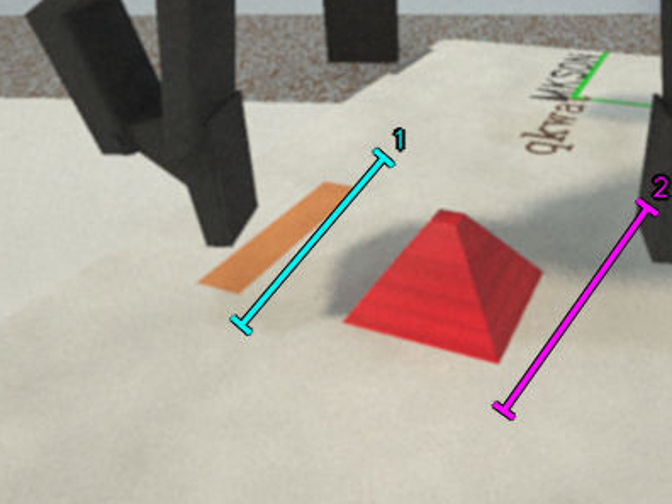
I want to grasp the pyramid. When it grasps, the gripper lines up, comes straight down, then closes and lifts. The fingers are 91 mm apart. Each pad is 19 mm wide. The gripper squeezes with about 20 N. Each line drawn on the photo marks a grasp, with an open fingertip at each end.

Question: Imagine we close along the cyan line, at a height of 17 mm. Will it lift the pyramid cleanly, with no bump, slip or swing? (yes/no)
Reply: no
